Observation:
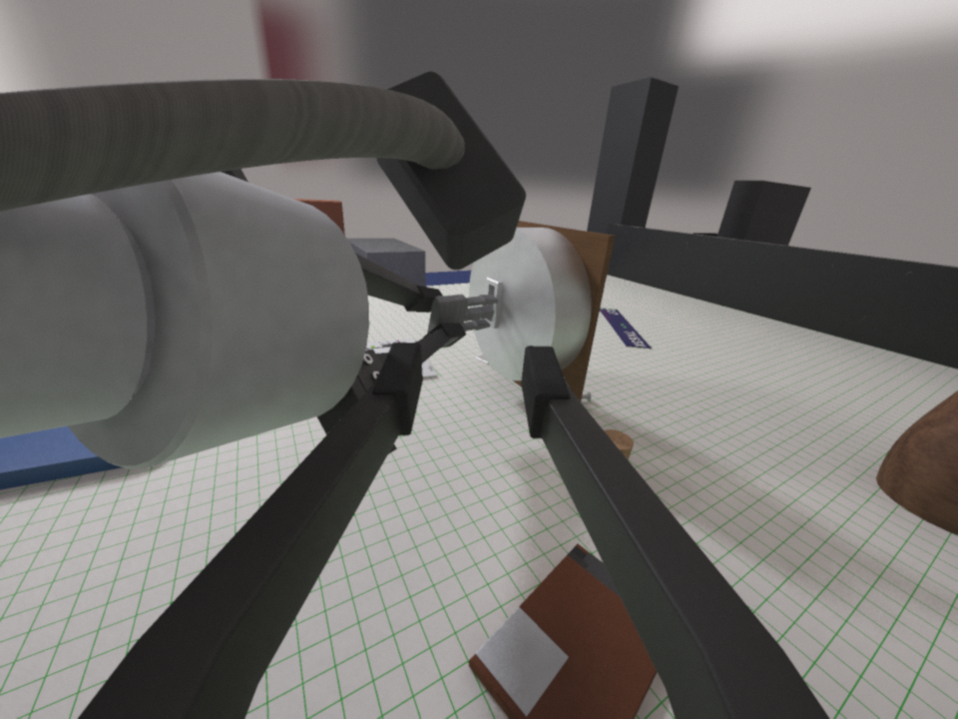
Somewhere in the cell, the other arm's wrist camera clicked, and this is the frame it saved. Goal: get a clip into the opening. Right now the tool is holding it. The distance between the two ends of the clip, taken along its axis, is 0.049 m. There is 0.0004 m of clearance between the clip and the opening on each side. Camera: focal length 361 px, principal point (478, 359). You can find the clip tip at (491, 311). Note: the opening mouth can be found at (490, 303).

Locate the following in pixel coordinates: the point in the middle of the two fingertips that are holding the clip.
(444, 318)
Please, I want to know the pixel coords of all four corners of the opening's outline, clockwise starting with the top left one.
(488, 283), (495, 286), (492, 322), (486, 319)
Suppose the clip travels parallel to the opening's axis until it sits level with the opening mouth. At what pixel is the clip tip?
(493, 311)
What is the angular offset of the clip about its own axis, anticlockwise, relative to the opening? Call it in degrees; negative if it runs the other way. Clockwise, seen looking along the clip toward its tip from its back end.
-17.4
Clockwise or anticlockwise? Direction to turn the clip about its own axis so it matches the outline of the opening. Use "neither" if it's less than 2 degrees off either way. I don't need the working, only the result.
Anticlockwise
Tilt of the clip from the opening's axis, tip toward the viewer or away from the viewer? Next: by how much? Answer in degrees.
4.9 degrees away
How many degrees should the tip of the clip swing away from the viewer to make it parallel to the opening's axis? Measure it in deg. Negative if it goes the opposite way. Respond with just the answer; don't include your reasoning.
-4.9
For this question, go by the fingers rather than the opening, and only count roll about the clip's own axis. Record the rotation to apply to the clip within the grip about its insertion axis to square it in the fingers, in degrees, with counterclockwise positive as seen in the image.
-26.5°
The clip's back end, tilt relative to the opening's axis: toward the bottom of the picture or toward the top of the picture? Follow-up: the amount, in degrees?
1.1 degrees down
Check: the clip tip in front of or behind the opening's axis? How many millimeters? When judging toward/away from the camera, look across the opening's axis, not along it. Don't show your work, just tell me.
3.3 mm in front
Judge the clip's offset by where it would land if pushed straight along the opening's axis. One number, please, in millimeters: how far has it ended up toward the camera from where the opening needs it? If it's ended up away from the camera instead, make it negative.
+3.3 mm
